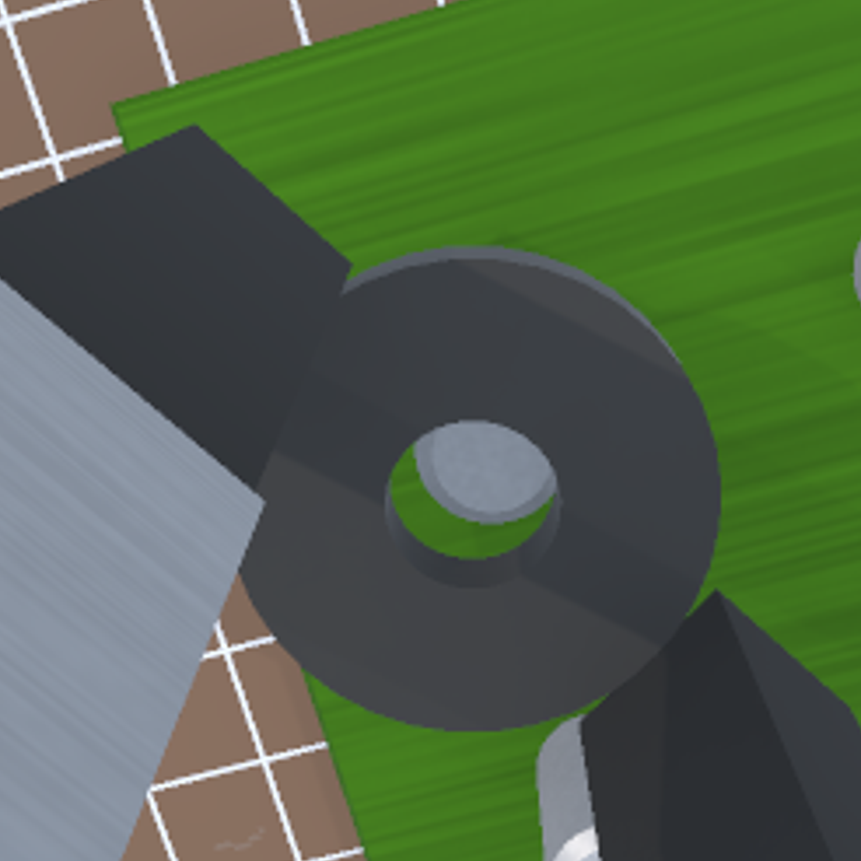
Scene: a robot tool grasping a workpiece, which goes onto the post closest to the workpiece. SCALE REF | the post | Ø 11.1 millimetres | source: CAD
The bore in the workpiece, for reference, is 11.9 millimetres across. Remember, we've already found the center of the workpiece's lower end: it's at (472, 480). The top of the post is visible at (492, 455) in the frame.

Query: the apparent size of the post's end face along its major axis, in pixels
120
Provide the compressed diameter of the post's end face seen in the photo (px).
114
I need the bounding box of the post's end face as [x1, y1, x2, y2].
[432, 397, 551, 511]
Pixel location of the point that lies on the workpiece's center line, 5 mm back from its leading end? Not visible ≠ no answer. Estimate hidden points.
(472, 501)
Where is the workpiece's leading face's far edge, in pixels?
(481, 695)
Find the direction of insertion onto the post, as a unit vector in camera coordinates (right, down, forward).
[0.00, -0.29, 0.96]
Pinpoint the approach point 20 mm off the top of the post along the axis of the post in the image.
(497, 548)
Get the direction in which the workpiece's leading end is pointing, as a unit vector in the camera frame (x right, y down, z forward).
[0.00, -0.29, 0.96]
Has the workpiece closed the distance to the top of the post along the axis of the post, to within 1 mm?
yes
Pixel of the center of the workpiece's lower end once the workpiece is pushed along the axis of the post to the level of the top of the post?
(472, 479)
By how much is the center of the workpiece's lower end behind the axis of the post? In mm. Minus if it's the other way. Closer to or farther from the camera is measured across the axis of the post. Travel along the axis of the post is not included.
1.7
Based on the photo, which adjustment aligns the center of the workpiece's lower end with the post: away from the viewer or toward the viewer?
toward
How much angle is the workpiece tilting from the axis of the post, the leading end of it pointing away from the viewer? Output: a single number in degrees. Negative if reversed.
0
